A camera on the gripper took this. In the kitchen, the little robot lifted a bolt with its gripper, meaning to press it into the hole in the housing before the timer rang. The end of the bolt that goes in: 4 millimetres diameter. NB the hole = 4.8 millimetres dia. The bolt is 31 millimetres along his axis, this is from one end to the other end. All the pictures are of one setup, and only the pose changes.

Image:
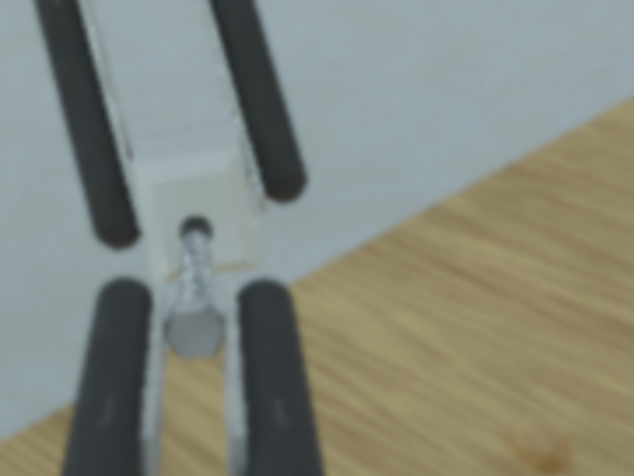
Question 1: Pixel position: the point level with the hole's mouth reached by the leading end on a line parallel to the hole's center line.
[195, 232]

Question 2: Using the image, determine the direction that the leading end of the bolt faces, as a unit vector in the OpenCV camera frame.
[-0.01, -0.25, 0.97]

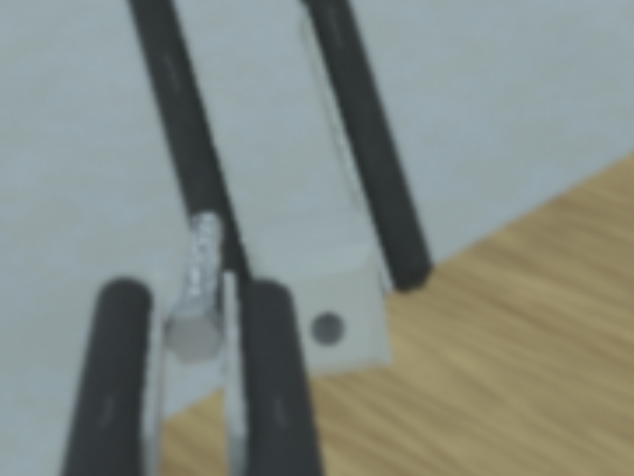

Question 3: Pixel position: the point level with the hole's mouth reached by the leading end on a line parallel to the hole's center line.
[207, 225]

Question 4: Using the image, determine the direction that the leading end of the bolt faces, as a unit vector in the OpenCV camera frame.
[0.04, -0.35, 0.93]
